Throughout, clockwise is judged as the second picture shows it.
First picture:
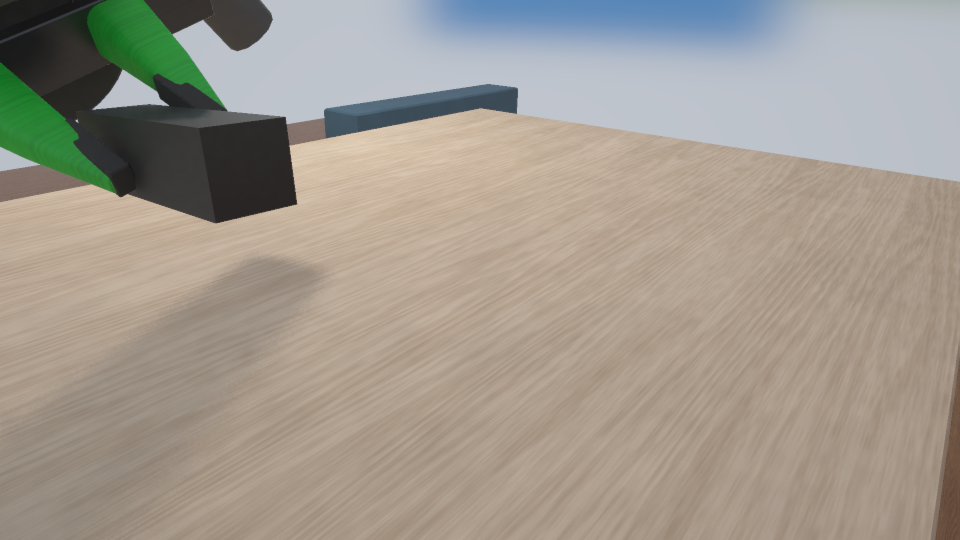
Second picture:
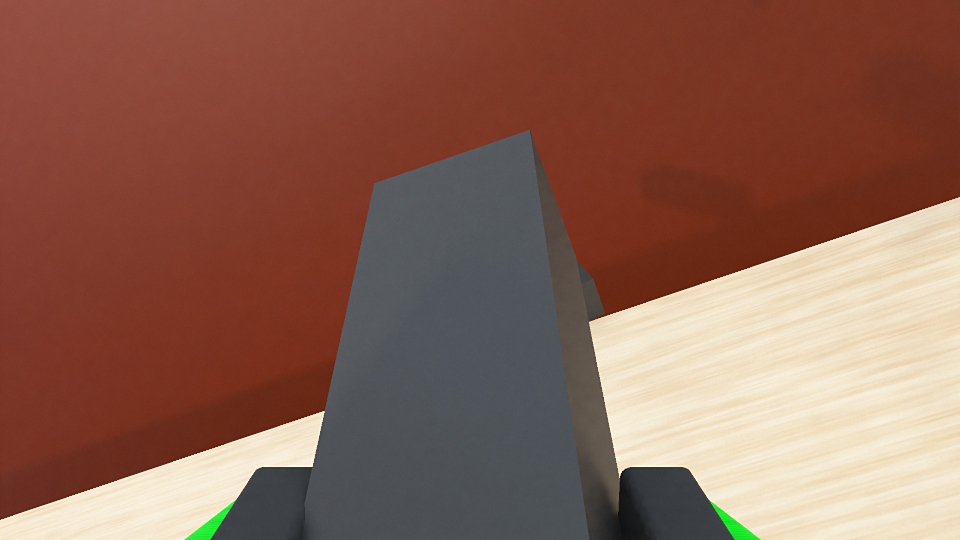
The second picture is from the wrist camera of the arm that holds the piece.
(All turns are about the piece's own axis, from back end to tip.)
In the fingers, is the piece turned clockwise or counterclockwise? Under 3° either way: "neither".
Counterclockwise
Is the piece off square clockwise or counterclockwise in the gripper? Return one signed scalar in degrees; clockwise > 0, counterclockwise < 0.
-21
